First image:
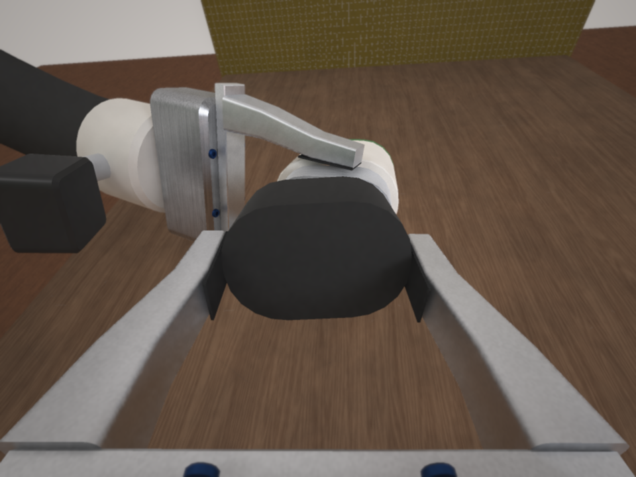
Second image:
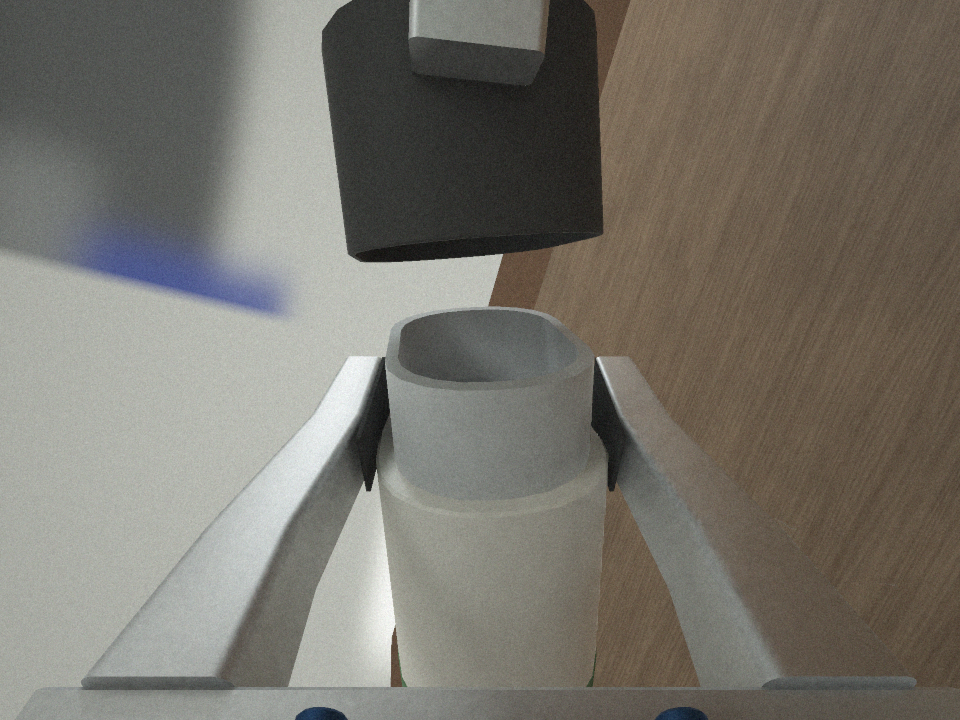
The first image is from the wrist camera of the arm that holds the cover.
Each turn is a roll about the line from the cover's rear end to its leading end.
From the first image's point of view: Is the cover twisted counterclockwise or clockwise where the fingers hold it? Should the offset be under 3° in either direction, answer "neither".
Counterclockwise

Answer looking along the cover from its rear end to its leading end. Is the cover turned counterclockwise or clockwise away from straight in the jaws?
Counterclockwise

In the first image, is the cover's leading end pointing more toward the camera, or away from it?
Away
